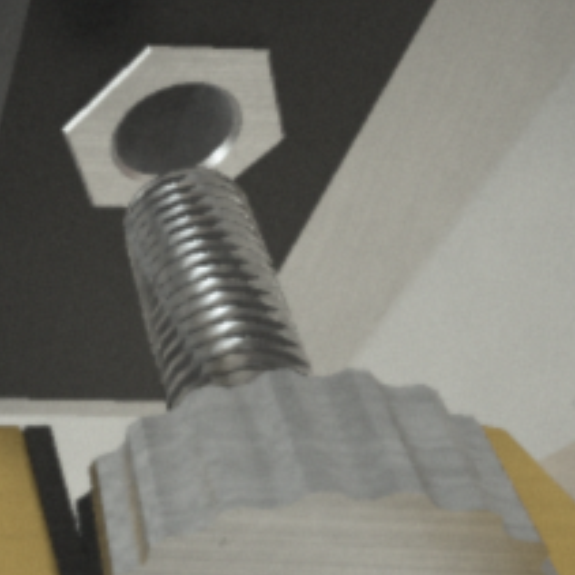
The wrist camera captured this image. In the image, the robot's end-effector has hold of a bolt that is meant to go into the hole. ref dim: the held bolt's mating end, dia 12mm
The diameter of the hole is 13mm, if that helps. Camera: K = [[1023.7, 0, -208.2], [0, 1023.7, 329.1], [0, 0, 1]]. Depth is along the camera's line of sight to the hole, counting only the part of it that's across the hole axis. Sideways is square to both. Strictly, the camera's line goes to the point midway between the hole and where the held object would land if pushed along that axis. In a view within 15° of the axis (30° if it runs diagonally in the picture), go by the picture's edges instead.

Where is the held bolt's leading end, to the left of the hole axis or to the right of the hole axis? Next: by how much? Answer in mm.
2.2 mm left
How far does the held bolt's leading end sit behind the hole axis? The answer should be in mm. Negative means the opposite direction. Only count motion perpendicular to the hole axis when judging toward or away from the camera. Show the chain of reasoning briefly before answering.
Leading end at (183, 213), hole at (175, 135)
Gap along the axis ≈ 16.1 mm
Pushed straight in, it lands at (144, 116)
Its miss has a component of 30.0 px toward the viewer
Scale that way ≈ 6.61 px/mm
Offset = 30.0 / 6.61 = 4.5 mm
=> -4.5
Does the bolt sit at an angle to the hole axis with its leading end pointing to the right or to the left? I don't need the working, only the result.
Right
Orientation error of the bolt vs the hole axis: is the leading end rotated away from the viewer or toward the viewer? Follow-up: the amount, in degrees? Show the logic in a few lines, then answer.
If it were straight, the bolt would be seen about 47° from end-on
It's seen about 38° from end-on
Its tail end leans 47 - 38 = 9° toward the viewer, so its leading end points away from the viewer
=> 9 degrees away
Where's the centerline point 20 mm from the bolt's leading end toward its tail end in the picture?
(225, 348)
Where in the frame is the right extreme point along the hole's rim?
(233, 110)
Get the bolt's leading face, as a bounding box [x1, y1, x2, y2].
[123, 165, 243, 258]
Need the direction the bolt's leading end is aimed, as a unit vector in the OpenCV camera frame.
[0.10, -0.67, 0.74]
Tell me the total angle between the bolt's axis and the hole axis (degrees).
9
